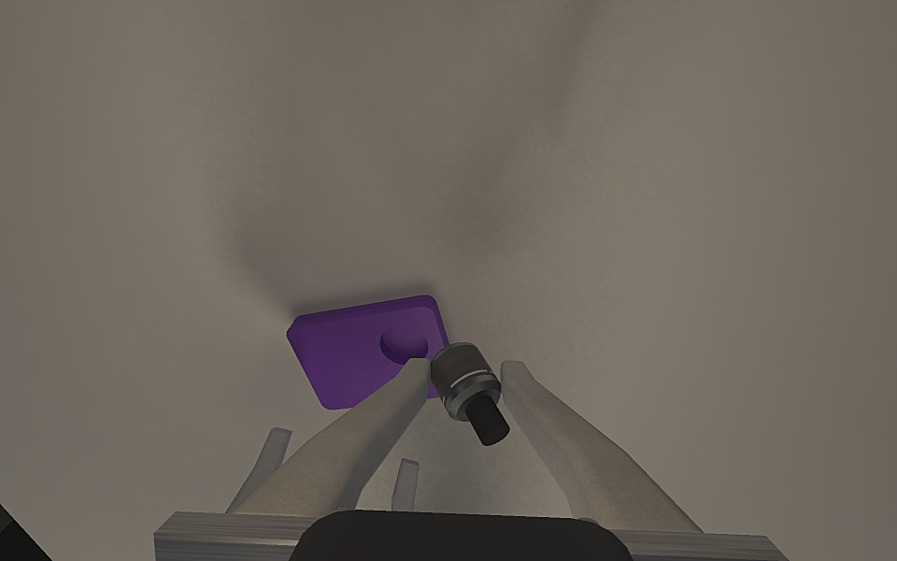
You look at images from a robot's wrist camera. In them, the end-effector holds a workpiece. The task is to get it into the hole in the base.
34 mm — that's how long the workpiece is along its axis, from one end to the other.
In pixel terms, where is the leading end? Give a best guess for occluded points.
(451, 358)
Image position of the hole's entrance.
(403, 345)
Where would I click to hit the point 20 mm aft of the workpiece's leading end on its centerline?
(476, 401)
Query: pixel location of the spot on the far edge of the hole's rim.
(400, 364)
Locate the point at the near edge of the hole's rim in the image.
(407, 326)
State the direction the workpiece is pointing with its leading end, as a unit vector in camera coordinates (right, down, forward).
[-0.41, -0.60, 0.68]
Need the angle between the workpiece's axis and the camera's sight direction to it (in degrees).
55
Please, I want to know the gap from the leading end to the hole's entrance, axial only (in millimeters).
31.8
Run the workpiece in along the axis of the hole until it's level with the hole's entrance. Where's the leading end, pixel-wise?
(457, 310)
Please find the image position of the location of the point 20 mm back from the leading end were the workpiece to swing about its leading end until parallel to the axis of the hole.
(446, 398)
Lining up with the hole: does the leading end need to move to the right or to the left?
Left
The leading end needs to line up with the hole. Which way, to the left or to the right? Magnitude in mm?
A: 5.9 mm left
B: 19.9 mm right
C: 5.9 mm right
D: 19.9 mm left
D
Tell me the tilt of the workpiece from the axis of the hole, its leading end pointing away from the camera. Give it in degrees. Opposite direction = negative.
-6
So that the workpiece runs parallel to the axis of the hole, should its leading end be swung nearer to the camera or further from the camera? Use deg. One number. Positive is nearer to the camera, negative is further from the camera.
-6
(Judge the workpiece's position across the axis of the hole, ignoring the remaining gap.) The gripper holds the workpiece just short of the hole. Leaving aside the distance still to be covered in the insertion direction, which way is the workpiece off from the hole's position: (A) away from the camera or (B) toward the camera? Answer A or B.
B
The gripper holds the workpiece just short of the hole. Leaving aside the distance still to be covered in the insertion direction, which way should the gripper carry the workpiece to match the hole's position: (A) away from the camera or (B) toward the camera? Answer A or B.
A
